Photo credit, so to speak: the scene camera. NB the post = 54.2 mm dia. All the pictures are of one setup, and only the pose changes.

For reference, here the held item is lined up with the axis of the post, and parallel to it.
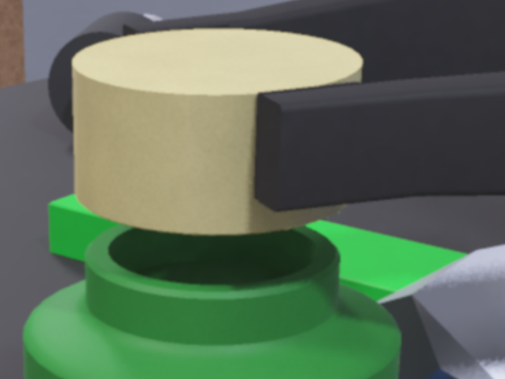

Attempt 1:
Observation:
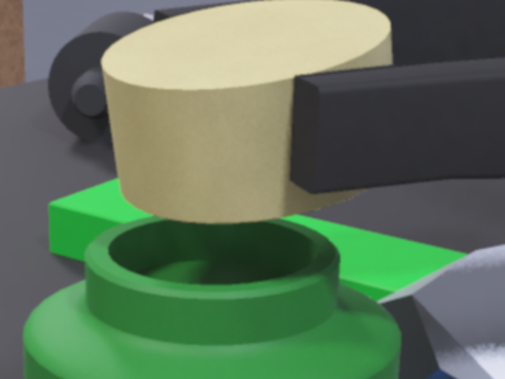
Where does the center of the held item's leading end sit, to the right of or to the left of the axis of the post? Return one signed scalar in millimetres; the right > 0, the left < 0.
8.9
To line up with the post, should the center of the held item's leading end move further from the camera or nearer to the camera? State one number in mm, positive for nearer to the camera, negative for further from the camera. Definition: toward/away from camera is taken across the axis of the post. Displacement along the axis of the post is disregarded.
4.7
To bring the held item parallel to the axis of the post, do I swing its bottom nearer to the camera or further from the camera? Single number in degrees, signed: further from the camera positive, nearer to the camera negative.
-4.0
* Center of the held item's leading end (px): (256, 169)

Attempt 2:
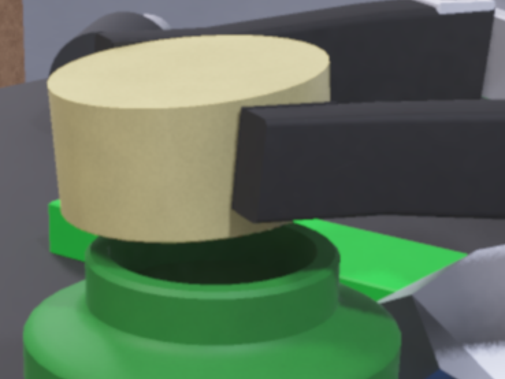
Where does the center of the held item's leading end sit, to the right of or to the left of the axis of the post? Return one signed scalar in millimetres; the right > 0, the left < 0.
-3.8
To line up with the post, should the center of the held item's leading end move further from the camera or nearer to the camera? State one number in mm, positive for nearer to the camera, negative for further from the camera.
7.6
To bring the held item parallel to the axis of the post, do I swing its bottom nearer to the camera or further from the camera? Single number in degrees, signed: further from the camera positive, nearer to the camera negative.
-0.8
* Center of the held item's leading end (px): (195, 196)

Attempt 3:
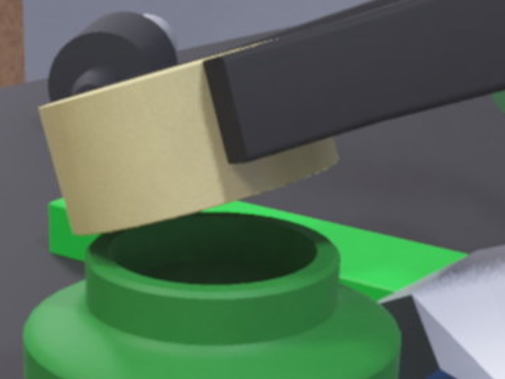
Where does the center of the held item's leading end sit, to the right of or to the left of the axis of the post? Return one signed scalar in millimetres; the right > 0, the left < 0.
-1.9
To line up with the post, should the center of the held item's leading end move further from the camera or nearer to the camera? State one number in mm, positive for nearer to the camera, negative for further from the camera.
5.4
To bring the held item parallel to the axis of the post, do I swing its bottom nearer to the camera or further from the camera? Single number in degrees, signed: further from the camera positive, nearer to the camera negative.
12.0
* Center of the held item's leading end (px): (204, 196)

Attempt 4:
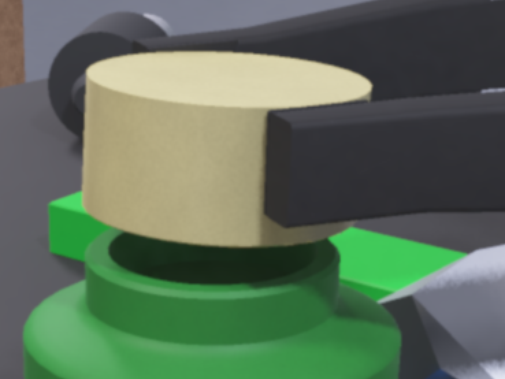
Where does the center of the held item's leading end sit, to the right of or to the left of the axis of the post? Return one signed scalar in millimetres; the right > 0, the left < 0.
1.2
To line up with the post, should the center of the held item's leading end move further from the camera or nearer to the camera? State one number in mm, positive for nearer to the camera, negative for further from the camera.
2.3
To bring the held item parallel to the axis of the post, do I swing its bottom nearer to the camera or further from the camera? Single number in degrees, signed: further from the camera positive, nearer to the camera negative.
2.7
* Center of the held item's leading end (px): (218, 207)

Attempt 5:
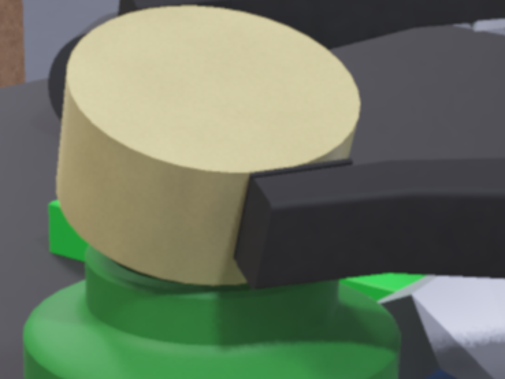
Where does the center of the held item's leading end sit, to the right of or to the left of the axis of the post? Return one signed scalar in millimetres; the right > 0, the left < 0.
-3.9
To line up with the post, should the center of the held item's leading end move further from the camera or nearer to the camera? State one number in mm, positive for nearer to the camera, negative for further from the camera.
-0.6
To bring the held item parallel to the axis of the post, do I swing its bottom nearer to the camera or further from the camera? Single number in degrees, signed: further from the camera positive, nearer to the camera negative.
-19.0
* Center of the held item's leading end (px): (194, 196)

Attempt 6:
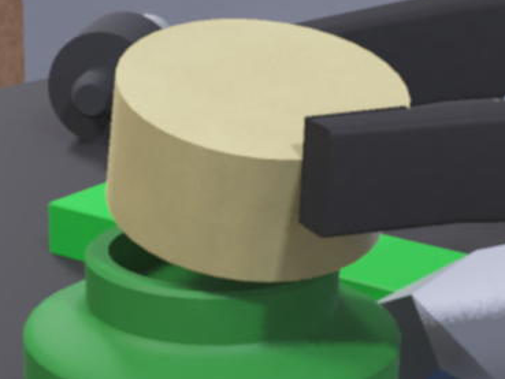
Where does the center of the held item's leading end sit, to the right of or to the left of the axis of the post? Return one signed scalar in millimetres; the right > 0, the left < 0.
6.6
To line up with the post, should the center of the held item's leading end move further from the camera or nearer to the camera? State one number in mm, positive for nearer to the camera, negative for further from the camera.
-1.6
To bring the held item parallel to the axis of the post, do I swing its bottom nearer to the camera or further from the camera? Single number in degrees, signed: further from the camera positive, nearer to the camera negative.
-13.5
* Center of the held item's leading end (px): (244, 203)

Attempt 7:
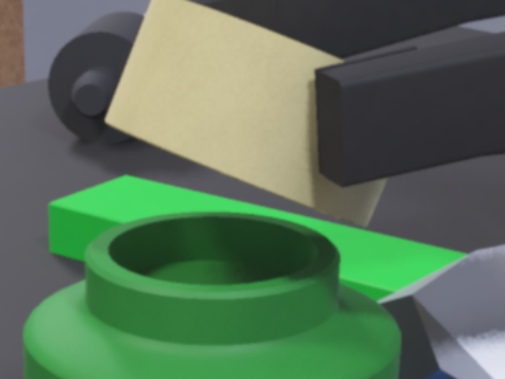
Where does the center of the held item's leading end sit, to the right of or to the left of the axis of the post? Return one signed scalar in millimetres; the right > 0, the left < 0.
4.4
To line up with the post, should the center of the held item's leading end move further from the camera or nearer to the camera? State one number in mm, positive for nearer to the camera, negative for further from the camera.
-2.2
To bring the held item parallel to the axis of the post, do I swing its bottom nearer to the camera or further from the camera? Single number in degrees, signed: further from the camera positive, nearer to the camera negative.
14.7
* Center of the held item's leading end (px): (235, 174)
